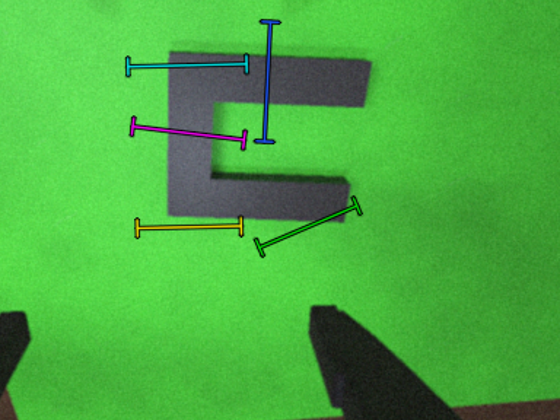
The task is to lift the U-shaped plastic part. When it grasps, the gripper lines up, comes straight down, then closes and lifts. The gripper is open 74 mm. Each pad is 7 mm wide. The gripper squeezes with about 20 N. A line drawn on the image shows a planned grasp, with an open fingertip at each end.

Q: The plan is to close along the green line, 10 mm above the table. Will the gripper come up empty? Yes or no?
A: Yes
